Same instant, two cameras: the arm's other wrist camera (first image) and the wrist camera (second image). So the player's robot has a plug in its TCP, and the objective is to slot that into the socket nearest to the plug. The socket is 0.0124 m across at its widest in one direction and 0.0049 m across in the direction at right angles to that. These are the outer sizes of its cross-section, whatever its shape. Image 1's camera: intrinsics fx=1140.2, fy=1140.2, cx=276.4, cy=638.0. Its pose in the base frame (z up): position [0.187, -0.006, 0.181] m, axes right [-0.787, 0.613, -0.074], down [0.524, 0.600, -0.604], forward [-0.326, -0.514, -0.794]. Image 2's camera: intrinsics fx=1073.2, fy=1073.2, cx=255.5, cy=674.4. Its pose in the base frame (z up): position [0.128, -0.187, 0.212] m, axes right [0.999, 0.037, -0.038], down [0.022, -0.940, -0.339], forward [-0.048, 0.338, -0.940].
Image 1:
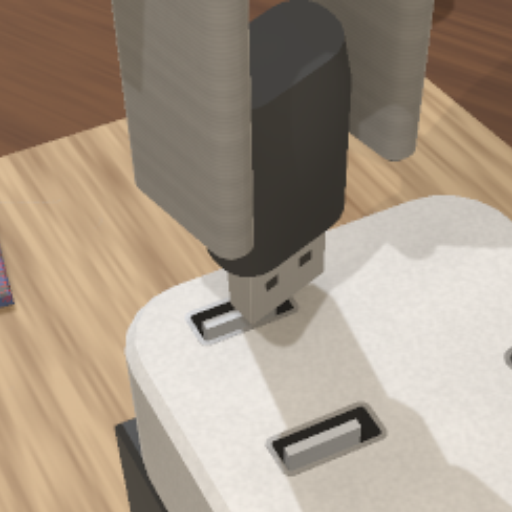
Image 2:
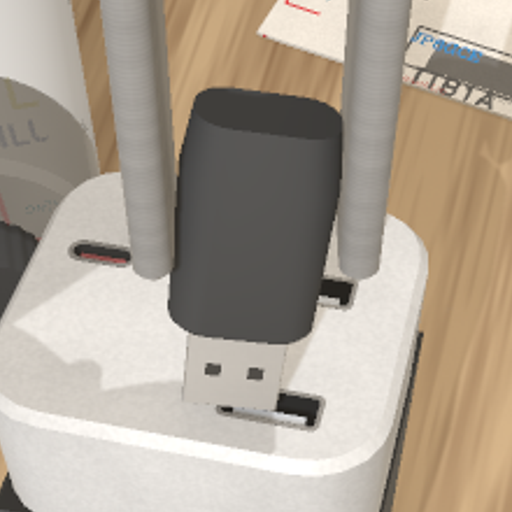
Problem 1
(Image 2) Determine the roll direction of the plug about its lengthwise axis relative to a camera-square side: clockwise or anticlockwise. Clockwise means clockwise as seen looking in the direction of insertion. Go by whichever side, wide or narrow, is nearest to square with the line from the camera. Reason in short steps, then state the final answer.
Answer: Across its leading end, its midline runs from [182, 391] to [275, 400]
Square to the camera, that would run from [183, 389] to [275, 403]
So it's rolled about 5° anticlockwise
Final answer: anticlockwise
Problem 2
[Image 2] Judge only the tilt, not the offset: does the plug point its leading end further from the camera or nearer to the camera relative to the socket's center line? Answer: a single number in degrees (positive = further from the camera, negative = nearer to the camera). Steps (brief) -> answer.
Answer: If it were straight, the plug would be seen about 43° from end-on
It's seen about 51° from end-on
Its tail end leans 51 - 43 = 8° further from the camera, so its leading end points nearer to the camera
Final answer: -8
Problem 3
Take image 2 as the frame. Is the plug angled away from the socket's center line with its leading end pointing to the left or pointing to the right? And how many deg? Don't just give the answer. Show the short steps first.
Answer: Leading end at [229, 396]
30 mm back along its center line: [260, 173]
If it were straight, that would be at [222, 193]
The difference has a component of 37.6 px to the right
At about 9.45 px/mm, that's 37.6 / 9.45 = 4.0 mm
Its tail end leans asin(4.0 / 30) = 8° that way, so its leading end points to the left
Final answer: left, 8 degrees
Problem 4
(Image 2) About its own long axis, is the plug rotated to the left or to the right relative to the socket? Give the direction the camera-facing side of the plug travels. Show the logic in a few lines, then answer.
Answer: Across its leading end, its midline runs from [182, 391] to [275, 400]
Matched to the socket, that would run from [184, 384] to [274, 407]
So it's rolled about 13° to the right
Final answer: right
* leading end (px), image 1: [277, 287]
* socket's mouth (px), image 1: [242, 312]
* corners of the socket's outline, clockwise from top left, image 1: [188, 316], [277, 283], [294, 308], [205, 342]
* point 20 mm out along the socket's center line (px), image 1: [237, 178]
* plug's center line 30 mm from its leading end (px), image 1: [271, 105]
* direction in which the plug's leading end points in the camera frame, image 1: [0.02, 0.32, 0.95]
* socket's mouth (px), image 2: [270, 405]
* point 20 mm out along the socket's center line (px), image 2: [272, 282]
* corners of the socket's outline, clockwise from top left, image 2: [229, 383], [321, 400], [313, 428], [219, 411]
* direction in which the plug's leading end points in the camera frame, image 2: [-0.13, 0.59, 0.80]
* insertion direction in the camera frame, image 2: [0.00, 0.48, 0.88]
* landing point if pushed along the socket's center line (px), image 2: [229, 402]
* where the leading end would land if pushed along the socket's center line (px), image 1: [277, 294]
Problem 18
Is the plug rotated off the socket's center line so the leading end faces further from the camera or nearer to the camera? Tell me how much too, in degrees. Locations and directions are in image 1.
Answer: further, 10 degrees
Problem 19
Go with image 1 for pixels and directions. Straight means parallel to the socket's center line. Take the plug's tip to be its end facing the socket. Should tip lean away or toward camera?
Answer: toward
